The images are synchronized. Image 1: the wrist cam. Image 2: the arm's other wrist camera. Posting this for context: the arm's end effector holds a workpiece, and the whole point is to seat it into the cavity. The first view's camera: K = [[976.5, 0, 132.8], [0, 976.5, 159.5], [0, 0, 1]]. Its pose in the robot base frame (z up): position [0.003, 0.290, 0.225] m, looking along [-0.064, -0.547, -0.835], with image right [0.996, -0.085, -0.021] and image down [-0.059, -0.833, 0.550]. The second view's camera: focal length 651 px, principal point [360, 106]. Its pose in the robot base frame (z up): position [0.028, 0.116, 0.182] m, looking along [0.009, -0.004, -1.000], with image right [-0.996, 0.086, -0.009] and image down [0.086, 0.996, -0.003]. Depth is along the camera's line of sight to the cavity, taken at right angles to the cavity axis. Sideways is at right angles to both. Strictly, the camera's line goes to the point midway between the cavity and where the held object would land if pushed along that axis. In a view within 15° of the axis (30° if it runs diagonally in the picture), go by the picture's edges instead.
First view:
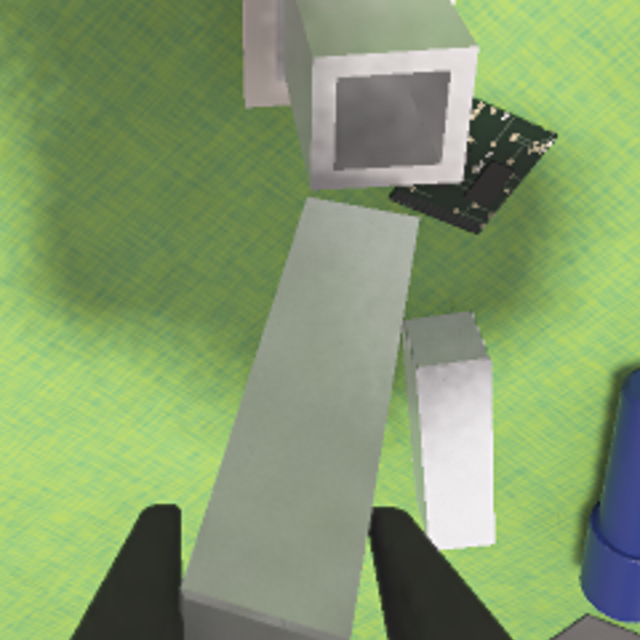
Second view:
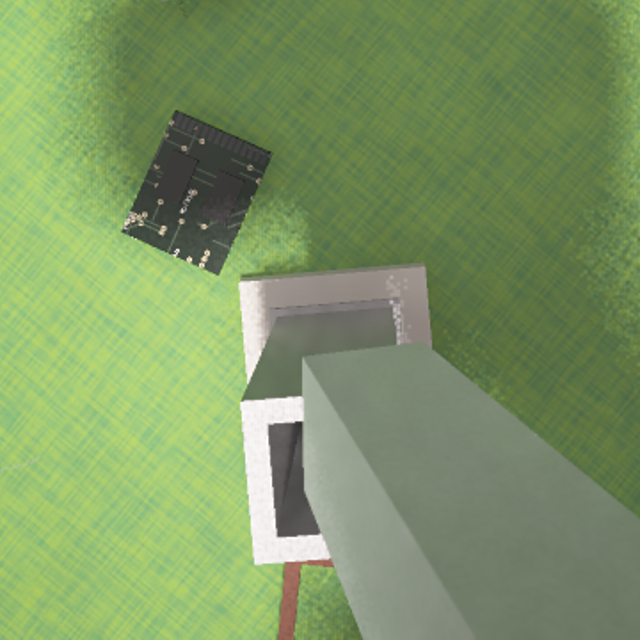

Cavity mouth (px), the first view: [390, 122]
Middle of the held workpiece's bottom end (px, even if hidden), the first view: [356, 247]
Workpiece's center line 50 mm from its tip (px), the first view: [310, 441]
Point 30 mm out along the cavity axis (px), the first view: [424, 211]
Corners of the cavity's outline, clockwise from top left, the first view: [336, 77], [451, 70], [441, 164], [333, 170]
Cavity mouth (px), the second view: [328, 476]
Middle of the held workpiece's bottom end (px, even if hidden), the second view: [364, 411]
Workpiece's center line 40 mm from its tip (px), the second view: [474, 565]
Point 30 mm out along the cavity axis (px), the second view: [316, 593]
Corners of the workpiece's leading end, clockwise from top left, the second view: [305, 359], [417, 345], [419, 461], [307, 481]
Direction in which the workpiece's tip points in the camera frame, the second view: [-0.29, 0.03, 0.96]
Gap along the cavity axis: 16 mm
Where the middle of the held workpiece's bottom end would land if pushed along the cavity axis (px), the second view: [364, 373]
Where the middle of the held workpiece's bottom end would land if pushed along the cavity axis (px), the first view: [344, 201]
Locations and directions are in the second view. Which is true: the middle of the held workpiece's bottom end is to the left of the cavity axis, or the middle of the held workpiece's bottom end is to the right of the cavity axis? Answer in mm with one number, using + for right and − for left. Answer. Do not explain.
6
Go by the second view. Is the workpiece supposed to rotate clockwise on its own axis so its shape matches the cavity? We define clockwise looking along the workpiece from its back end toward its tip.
No
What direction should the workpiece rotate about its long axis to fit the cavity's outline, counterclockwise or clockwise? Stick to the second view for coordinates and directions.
Counterclockwise
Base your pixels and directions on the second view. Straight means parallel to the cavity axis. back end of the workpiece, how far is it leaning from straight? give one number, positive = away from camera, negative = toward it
-2.7°
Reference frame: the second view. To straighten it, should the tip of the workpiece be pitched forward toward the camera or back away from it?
The tip should be pitched forward toward the camera.
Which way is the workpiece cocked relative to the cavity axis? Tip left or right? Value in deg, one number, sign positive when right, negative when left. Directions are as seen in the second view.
-17.5
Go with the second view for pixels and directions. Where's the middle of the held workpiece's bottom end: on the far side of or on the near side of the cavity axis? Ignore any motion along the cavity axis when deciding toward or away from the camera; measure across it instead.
Near side
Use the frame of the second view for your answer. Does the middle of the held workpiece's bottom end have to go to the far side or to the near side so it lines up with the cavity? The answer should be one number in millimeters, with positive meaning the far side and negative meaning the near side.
20
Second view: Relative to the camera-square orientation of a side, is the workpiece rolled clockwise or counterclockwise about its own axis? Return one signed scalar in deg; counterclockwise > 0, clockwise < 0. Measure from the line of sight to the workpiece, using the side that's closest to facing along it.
-33.8
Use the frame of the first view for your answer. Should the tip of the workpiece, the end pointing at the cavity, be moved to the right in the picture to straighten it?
No
